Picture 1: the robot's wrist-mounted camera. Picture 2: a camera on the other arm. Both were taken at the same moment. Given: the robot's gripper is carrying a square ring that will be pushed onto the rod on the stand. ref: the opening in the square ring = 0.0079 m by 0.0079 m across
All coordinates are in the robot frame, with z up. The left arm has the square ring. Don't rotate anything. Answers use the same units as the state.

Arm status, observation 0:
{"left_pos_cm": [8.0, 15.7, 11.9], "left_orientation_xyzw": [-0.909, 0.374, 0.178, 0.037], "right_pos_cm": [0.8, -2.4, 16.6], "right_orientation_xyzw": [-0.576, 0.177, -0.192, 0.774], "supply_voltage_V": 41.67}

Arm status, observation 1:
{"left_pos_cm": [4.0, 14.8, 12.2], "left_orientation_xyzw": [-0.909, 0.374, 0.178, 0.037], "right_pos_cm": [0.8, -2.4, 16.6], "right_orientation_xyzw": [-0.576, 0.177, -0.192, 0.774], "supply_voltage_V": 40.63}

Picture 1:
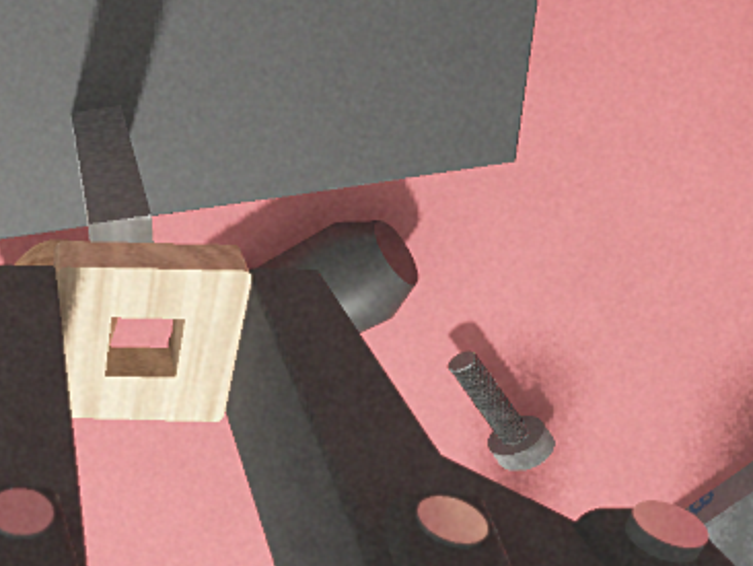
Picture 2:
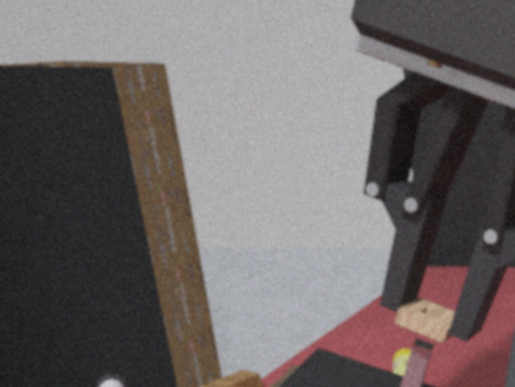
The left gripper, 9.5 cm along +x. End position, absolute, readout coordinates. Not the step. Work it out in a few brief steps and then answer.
Now at [4.0, 14.8, 12.2]
Move by [9.5, 0.0, 0.0]
x: 4.0 + 9.5 = 13.5
y: 14.8 + 0.0 = 14.8
z: 12.2 + 0.0 = 12.2
So: [13.5, 14.8, 12.2]

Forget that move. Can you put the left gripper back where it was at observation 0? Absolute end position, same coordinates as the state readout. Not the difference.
[8.0, 15.7, 11.9]
